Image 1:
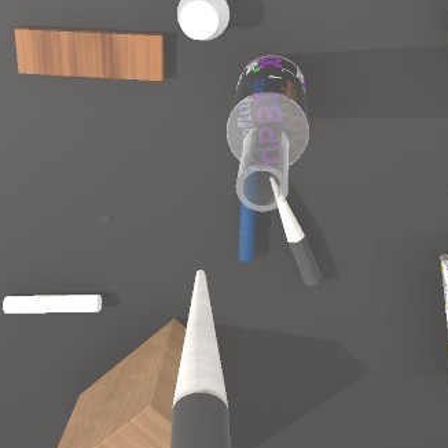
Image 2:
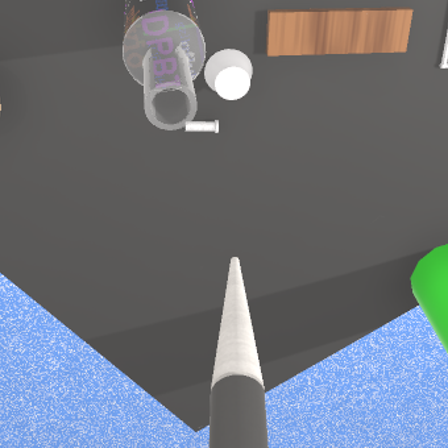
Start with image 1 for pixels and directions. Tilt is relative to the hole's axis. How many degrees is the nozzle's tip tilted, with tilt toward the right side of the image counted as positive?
-7.9°
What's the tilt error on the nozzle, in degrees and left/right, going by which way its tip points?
7.9° left
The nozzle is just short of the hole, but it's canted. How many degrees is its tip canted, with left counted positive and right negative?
+7.9°
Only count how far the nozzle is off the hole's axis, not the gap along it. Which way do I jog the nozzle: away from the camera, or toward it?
away
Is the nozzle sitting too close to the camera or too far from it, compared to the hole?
Too close
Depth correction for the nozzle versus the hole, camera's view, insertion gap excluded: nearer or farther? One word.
farther
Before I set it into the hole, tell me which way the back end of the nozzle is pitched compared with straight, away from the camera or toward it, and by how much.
Away from the camera by 2.1°
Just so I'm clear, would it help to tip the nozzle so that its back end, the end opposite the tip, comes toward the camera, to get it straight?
Yes
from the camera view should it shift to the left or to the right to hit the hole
to the right
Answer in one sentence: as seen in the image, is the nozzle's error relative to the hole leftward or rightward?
Its error is leftward.
